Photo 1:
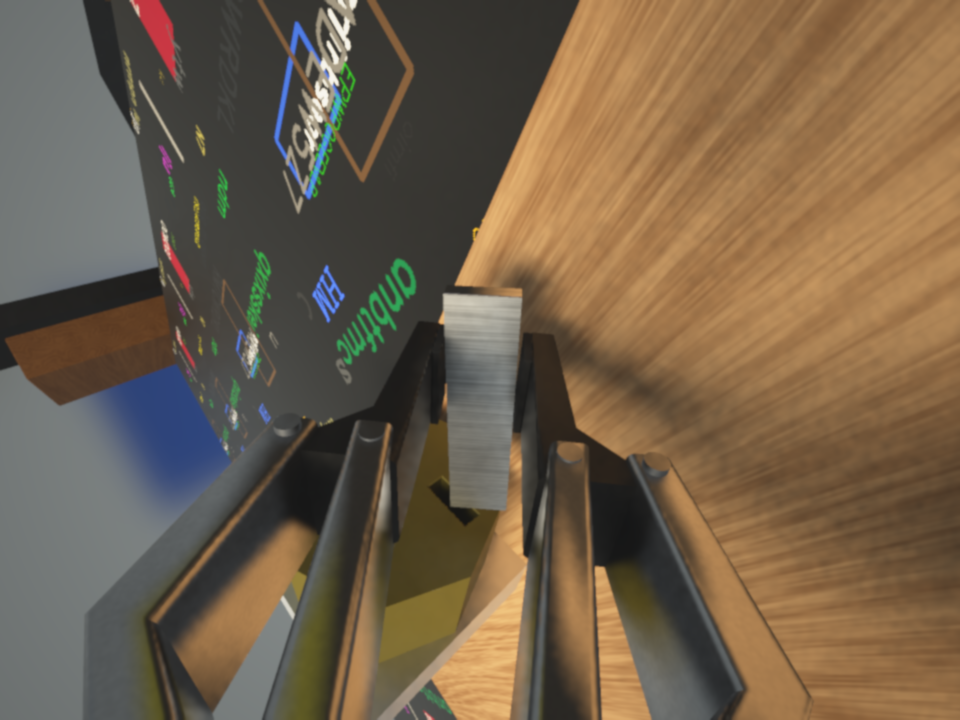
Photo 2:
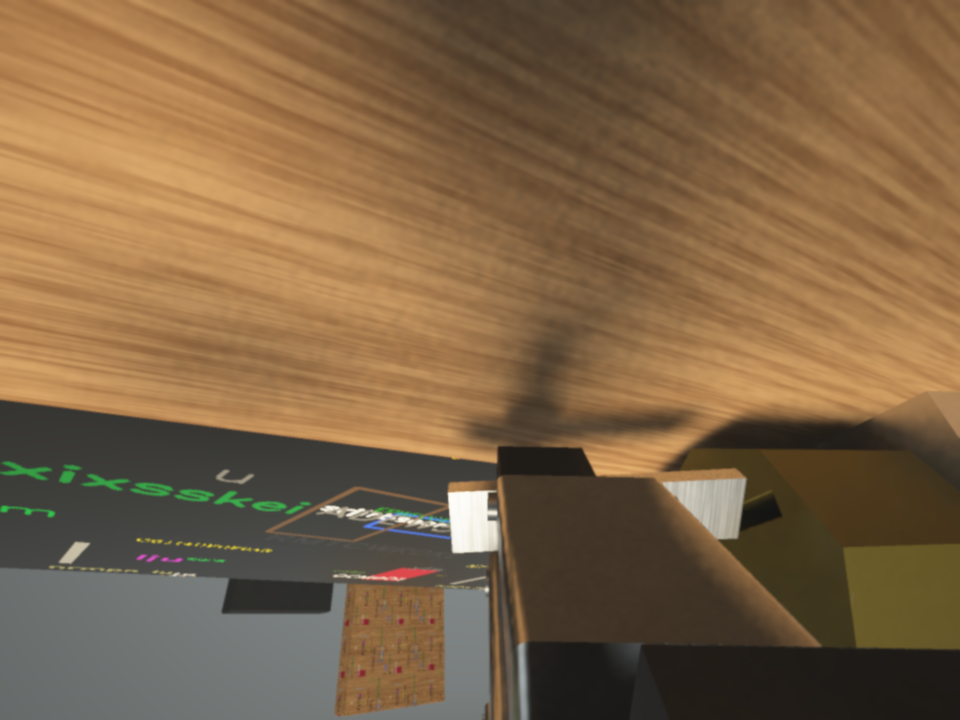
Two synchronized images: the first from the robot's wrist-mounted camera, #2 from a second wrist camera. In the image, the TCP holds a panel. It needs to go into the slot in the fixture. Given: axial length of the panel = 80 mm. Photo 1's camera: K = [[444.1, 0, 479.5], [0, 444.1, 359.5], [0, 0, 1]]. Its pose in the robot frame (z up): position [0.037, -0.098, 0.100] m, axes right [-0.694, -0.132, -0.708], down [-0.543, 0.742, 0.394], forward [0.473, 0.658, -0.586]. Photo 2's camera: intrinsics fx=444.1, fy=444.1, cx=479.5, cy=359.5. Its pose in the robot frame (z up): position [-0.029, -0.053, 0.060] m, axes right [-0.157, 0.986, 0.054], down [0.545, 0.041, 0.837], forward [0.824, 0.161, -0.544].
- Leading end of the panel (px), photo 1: [478, 502]
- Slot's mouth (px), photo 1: [453, 499]
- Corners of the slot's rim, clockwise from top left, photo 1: [428, 486], [441, 476], [478, 514], [465, 525]
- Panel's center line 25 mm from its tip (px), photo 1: [479, 451]
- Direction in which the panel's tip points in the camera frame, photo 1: [-0.02, 0.83, 0.56]
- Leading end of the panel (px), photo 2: [737, 503]
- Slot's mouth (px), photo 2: [751, 513]
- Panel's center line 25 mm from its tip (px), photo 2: [648, 507]
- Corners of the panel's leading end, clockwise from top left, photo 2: [736, 468], [747, 478], [738, 538], [728, 526]
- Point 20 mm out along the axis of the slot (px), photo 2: [692, 514]
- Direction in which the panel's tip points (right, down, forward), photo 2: [1.00, -0.05, 0.01]
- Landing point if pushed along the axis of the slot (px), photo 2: [779, 502]
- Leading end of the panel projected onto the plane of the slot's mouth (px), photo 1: [474, 522]

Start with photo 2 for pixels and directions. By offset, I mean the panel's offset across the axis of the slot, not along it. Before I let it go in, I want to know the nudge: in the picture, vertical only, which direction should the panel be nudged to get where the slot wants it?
Down

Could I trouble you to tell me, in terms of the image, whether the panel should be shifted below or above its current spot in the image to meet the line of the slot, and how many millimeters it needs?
Below, 2.8 mm

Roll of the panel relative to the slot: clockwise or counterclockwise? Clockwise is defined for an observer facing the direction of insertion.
Counterclockwise

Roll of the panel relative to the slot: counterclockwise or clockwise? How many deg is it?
40.5 degrees counterclockwise

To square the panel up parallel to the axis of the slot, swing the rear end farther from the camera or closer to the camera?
Closer

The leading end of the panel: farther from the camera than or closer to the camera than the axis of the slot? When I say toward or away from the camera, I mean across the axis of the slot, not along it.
Closer

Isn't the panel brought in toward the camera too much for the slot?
Yes

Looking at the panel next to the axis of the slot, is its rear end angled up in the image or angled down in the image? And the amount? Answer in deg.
2.0 degrees down
